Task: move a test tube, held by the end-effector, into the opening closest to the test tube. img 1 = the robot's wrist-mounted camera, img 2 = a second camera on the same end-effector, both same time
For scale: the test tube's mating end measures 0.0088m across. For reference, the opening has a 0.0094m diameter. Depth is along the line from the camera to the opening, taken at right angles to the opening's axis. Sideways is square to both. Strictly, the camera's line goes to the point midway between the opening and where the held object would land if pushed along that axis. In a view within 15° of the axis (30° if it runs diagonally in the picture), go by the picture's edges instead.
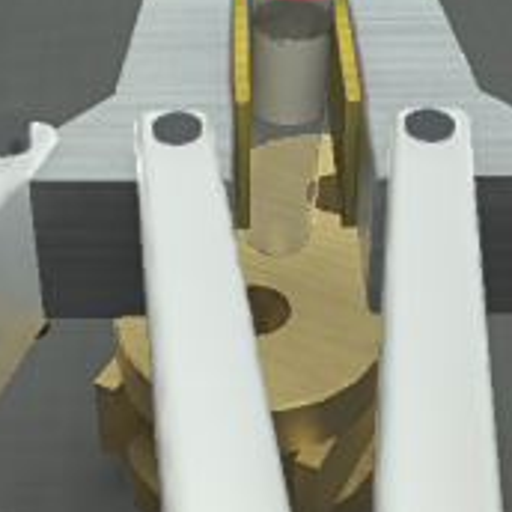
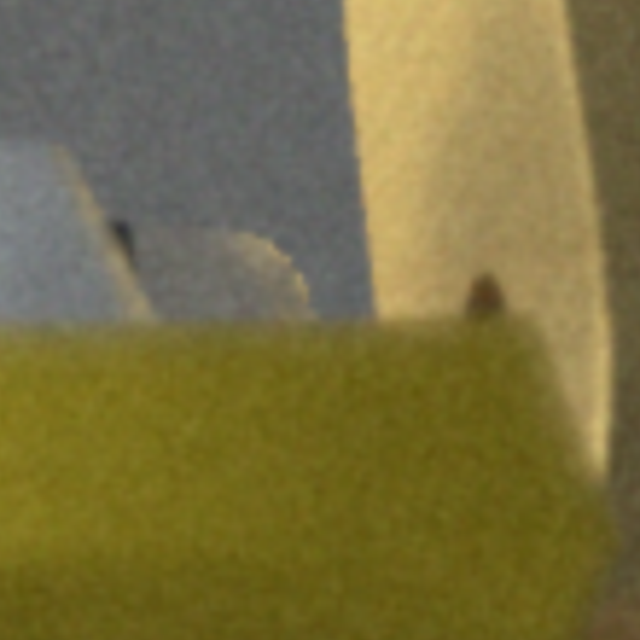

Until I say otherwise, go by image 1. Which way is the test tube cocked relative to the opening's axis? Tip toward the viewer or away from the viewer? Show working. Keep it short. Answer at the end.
If it were straight, the test tube would be seen about 51° from end-on
It's seen about 48° from end-on
Its back end leans 51 - 48 = 3° toward the viewer, so its tip points away from the viewer
Final answer: away

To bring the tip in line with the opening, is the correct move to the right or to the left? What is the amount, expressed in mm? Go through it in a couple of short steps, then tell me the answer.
Tip at (275, 247), opening at (253, 309)
Gap along the axis ≈ 9.2 mm
Pushed straight in, it lands at (274, 304)
Its miss has a component of 21.2 px to the right
Scale that way ≈ 7.98 px/mm
Offset = 21.2 / 7.98 = 2.7 mm
Final answer: left, 2.7 mm

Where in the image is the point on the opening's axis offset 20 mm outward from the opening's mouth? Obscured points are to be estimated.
(252, 180)

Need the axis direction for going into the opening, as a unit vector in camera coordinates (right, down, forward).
[0.01, 0.86, 0.52]

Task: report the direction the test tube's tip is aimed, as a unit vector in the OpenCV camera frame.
[-0.04, 0.83, 0.55]

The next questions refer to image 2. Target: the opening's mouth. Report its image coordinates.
(484, 367)

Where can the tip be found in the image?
(304, 319)

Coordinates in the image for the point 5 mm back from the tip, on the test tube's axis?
(202, 320)

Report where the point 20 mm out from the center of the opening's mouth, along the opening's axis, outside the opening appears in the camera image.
(74, 377)

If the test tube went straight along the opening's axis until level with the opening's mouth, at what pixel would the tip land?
(491, 314)

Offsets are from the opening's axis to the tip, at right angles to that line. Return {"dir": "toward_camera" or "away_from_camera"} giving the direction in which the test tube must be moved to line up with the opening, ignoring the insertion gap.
{"dir": "away_from_camera"}

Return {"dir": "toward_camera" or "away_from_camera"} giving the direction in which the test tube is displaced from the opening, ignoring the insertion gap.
{"dir": "toward_camera"}
